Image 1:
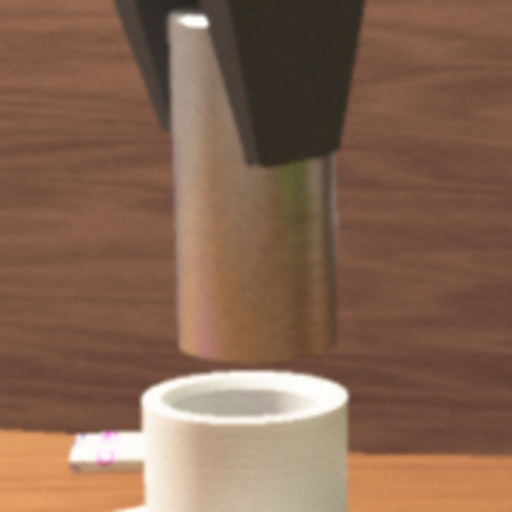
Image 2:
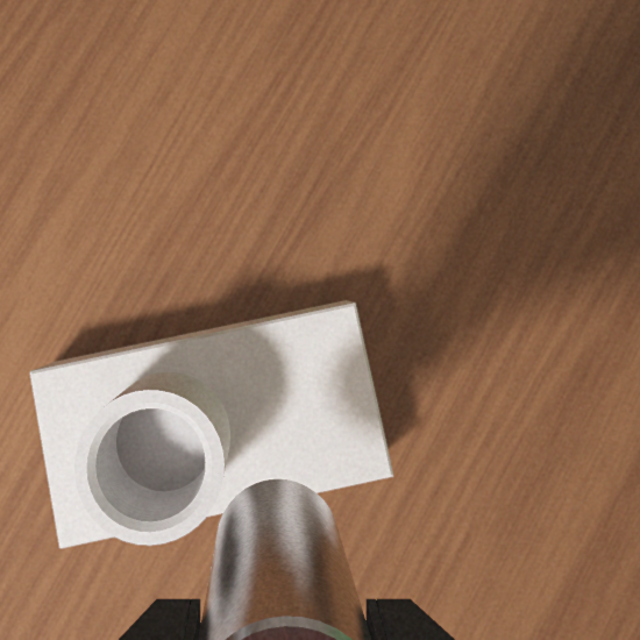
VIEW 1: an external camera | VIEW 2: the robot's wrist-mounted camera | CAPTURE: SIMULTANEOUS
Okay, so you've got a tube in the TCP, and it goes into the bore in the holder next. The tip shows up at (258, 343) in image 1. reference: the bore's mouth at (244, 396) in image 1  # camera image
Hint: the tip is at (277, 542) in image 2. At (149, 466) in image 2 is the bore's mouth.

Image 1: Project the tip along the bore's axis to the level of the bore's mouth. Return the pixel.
(260, 443)
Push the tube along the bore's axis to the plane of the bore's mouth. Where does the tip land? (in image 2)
(276, 511)
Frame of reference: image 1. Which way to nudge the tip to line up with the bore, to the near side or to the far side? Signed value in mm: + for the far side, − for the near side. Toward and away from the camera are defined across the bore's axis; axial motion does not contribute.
+37.5
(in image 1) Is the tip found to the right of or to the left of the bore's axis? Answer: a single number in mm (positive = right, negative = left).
+3.0
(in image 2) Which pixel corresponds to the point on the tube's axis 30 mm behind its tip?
(281, 608)
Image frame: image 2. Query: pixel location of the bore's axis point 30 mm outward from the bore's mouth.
(125, 506)
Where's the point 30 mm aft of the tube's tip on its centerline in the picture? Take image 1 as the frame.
(255, 187)
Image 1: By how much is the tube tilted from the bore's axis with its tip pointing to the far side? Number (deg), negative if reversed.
0.0
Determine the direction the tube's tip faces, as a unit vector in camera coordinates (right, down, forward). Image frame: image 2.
[0.00, 0.09, 1.00]
